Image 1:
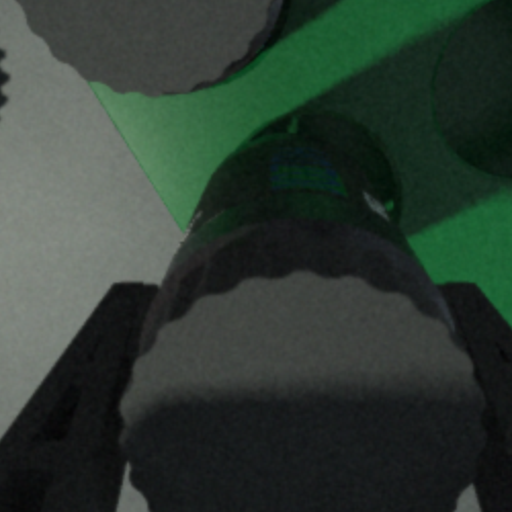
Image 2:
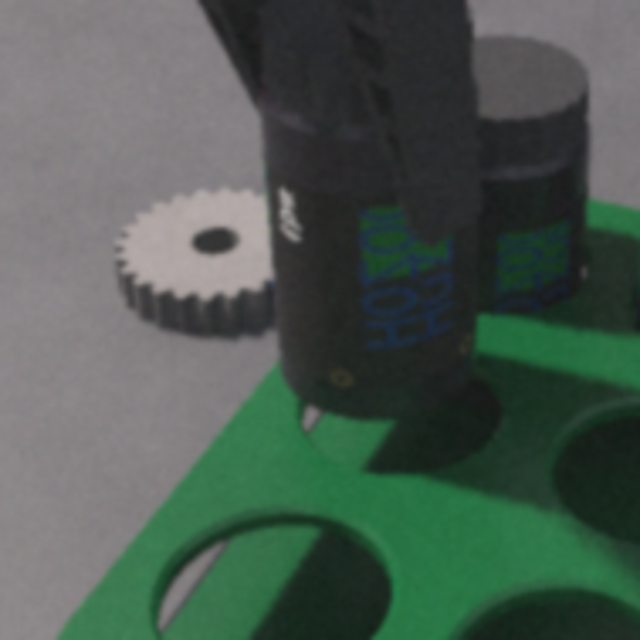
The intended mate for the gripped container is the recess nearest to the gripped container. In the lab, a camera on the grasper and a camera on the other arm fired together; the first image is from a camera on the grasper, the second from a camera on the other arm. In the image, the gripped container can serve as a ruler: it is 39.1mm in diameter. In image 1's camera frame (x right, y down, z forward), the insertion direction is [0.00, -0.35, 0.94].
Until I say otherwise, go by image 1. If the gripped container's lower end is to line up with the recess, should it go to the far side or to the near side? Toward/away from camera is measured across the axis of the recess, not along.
near side
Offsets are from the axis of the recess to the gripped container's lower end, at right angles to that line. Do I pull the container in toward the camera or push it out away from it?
Pull it in toward the camera, 0.9 mm.
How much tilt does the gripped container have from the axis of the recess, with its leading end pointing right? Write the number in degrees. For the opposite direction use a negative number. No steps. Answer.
0
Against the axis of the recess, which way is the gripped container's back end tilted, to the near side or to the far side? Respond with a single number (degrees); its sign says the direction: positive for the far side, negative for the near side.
0
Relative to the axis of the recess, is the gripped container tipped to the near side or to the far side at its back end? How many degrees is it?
0 degrees
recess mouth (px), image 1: (310, 203)
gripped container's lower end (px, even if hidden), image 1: (287, 220)
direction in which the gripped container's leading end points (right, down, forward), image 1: [0.00, -0.35, 0.93]
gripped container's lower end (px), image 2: (379, 363)
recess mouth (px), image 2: (403, 402)
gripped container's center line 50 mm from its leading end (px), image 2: (372, 155)
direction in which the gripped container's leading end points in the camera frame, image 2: [-0.08, 0.84, 0.54]
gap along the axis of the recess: 7.7 mm
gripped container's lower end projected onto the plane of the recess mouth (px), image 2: (380, 392)
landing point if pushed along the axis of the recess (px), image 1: (287, 210)
